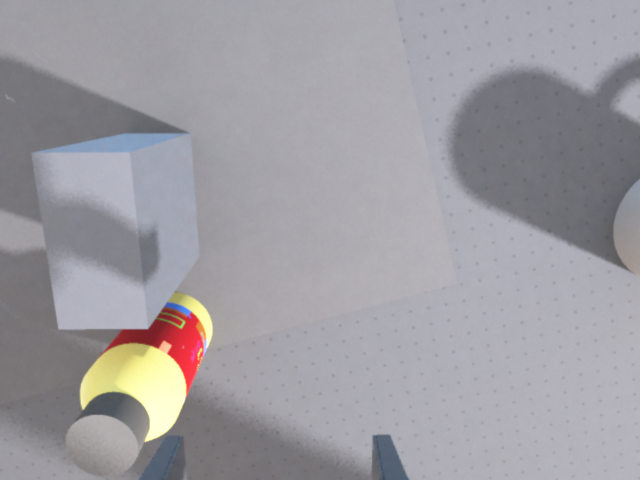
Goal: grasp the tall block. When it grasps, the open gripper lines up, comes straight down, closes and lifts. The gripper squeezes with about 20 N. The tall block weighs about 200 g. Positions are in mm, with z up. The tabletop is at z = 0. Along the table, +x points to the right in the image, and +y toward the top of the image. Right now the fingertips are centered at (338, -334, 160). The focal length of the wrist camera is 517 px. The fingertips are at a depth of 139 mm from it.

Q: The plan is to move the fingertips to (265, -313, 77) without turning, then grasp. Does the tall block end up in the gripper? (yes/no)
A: yes

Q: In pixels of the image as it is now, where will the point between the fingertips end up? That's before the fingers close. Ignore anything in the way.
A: (113, 280)

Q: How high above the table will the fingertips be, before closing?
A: 77 mm
